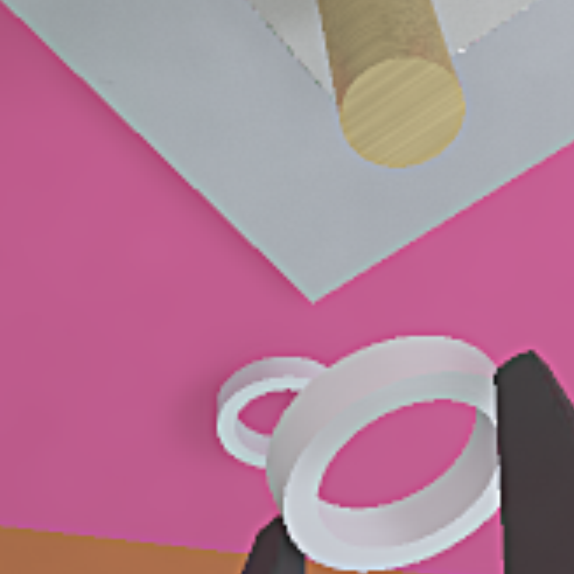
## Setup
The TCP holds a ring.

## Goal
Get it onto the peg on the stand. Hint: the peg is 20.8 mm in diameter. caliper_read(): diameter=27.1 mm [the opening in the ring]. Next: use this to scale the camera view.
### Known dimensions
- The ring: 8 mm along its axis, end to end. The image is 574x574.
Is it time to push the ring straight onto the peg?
Not yet. Swing the ring's tail end 14° to the left, pivoting on its leading end. Shift the ring 13 mm to the right and 17 mm nearer to the camera. Then guide it straight on.
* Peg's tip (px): x=403, y=114
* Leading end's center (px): x=389, y=438
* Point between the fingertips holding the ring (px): x=396, y=449
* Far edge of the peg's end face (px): x=412, y=165
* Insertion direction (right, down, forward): [-0.15, -0.68, 0.71]
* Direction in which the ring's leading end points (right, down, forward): [-0.38, -0.60, 0.70]
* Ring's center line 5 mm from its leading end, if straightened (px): x=394, y=464
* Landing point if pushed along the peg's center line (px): x=347, y=210
